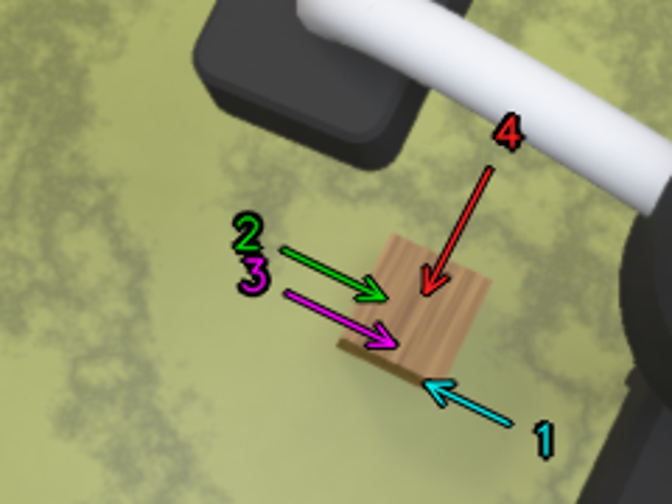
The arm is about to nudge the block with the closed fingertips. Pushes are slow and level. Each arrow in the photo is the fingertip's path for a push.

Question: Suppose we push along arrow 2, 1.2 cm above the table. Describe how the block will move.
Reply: It slides along with almost no turn.
